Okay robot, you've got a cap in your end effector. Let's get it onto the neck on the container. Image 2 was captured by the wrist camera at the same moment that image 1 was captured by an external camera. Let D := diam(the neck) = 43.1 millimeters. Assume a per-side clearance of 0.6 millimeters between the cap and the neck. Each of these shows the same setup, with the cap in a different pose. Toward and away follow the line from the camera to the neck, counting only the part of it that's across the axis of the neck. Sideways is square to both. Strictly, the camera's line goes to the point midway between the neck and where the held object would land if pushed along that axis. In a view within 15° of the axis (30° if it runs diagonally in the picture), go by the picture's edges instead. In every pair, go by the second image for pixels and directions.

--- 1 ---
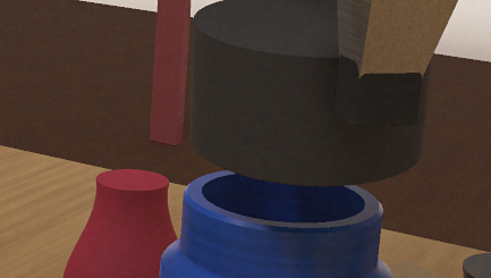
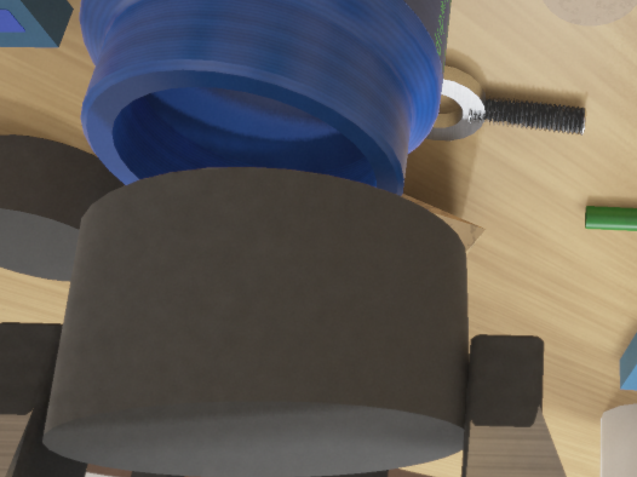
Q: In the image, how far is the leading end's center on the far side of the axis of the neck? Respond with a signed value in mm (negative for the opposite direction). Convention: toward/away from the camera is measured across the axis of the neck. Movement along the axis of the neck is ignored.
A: -3.4

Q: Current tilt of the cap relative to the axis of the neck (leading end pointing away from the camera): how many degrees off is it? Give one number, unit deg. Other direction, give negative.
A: -2

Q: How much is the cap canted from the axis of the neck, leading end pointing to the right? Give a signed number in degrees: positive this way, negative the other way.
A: -6

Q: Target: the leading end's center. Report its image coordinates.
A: [287, 258]

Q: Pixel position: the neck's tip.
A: [250, 170]

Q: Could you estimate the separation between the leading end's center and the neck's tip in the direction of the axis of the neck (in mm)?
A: 14.3 mm

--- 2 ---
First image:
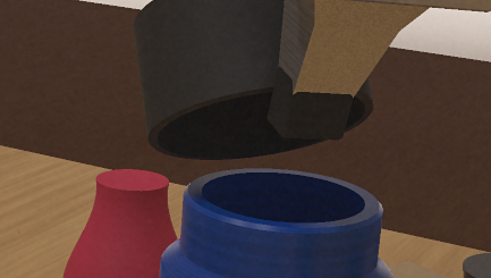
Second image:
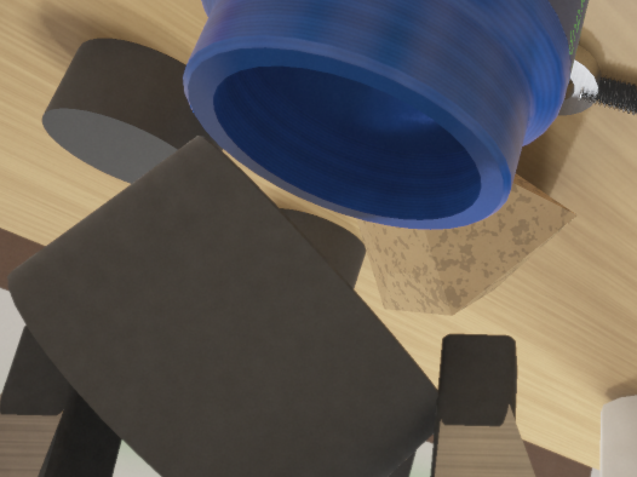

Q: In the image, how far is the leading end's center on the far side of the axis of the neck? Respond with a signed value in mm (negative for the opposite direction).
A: 6.0

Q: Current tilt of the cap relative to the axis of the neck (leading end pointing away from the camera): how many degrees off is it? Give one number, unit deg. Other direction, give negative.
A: -14

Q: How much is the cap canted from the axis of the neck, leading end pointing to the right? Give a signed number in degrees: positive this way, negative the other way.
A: 31

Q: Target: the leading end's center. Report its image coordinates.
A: [330, 283]

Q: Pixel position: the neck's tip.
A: [351, 154]

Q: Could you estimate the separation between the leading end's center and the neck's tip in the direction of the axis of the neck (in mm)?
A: 15.8 mm

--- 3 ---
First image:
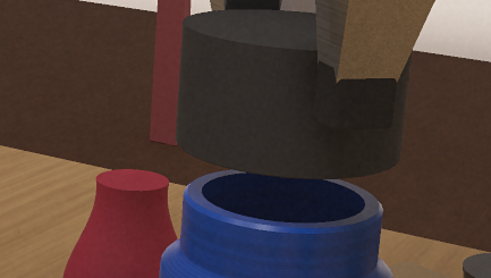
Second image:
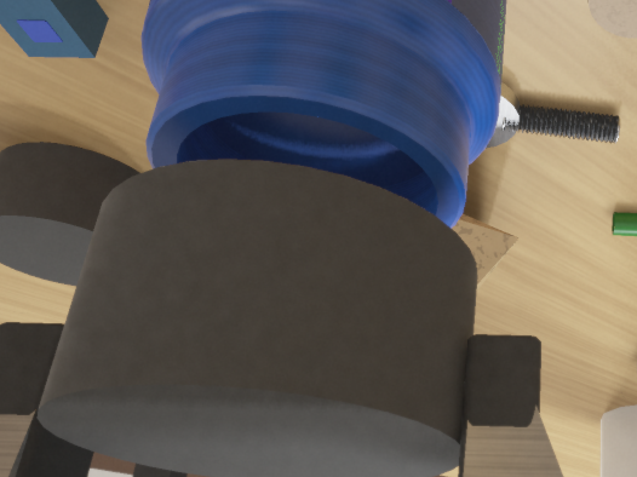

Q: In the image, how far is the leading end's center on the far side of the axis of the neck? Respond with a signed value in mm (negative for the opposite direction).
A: 0.0

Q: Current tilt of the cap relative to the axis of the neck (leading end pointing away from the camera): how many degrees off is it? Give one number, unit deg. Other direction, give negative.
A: 0

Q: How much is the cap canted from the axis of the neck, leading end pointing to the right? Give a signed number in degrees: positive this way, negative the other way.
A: 0

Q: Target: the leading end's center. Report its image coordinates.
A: [300, 260]

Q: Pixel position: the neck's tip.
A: [312, 191]

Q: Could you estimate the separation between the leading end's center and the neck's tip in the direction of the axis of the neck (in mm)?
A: 11.1 mm

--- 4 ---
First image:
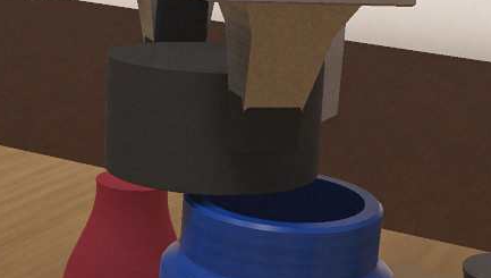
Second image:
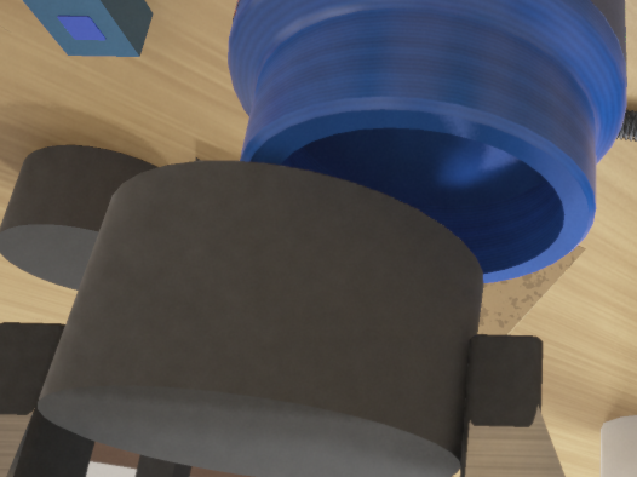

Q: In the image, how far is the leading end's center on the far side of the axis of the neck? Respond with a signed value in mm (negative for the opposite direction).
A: 14.6

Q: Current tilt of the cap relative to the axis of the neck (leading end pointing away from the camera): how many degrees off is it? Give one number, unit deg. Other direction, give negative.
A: -1

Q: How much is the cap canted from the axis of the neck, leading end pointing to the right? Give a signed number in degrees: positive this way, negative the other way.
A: 3

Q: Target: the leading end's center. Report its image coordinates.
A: [307, 260]

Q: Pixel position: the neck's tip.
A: [422, 214]

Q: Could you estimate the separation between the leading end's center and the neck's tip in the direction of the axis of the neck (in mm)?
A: 1.5 mm
